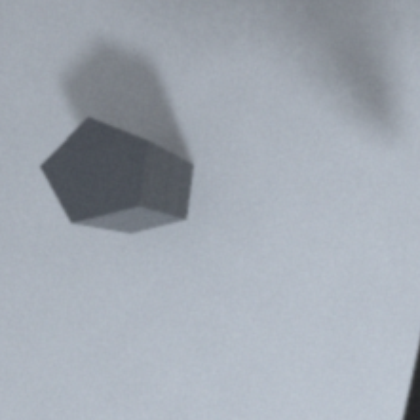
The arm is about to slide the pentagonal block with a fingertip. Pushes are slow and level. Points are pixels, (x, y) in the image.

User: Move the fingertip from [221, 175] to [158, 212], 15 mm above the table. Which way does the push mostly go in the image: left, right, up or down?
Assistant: left

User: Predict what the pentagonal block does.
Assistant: It slides, and turns clockwise by about 30° (seen from above).
